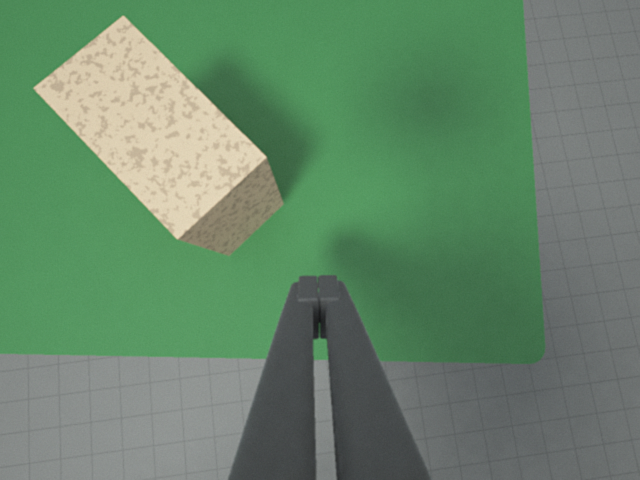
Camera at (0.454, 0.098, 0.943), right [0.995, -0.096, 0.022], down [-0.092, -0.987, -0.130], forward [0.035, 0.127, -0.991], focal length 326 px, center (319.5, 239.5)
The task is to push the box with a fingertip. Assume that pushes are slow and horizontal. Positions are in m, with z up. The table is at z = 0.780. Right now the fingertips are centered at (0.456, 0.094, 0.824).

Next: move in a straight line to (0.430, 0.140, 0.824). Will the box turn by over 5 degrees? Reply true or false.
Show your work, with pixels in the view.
The push goes from (318, 294) to (238, 176).
In the view, it goes mostly up.
The center of mass is at (186, 159). Projected to the push's height, it's at (173, 146).
The push's line passes right of the center of mass.
Pushing up, right of the center of mass, turns it counterclockwise.
Answer: true

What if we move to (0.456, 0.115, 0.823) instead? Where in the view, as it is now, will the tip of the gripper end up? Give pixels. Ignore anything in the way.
(312, 235)

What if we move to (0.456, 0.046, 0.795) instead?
(327, 403)

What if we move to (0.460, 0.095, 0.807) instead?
(327, 289)

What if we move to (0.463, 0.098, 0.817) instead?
(336, 280)
